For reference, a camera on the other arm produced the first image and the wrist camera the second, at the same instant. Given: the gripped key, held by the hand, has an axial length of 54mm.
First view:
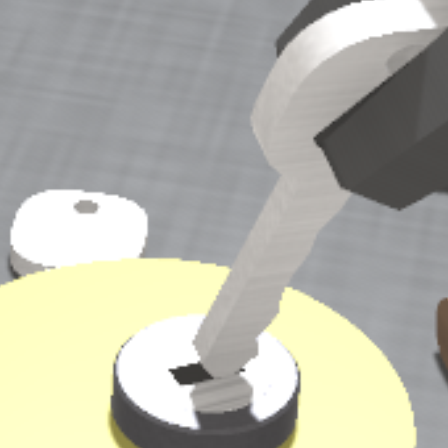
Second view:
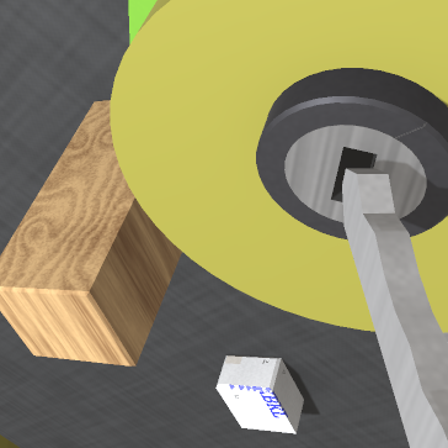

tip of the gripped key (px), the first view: (218, 364)
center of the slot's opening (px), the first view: (207, 370)
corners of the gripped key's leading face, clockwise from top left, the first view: (204, 355), (222, 352), (232, 374), (214, 378)
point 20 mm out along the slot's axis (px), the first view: (220, 206)
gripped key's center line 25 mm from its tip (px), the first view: (301, 215)
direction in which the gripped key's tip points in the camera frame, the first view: [-0.32, 0.67, 0.67]
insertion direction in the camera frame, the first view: [-0.07, 0.87, 0.49]
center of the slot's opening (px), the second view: (353, 177)
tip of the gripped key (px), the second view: (358, 177)
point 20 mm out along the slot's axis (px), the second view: (311, 357)
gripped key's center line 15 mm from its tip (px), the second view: (402, 303)
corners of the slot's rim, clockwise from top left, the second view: (343, 146), (377, 153), (362, 207), (330, 199)
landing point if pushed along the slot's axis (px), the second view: (360, 171)
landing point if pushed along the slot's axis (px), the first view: (218, 370)
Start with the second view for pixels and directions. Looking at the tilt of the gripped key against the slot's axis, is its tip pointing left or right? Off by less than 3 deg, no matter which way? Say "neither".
left
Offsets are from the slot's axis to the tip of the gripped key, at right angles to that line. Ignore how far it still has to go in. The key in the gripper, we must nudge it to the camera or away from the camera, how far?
Away from the camera, 1.0 mm.
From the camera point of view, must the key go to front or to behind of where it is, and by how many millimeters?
To behind, 1.0 mm
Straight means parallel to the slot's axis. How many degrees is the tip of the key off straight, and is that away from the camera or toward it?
6°, away from the camera
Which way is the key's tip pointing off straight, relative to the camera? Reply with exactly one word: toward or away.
away
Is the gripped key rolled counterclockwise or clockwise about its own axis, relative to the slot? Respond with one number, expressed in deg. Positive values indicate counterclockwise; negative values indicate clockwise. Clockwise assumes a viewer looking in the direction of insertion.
0
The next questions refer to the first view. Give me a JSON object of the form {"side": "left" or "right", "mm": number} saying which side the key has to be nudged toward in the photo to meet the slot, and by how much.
{"side": "left", "mm": 1.1}
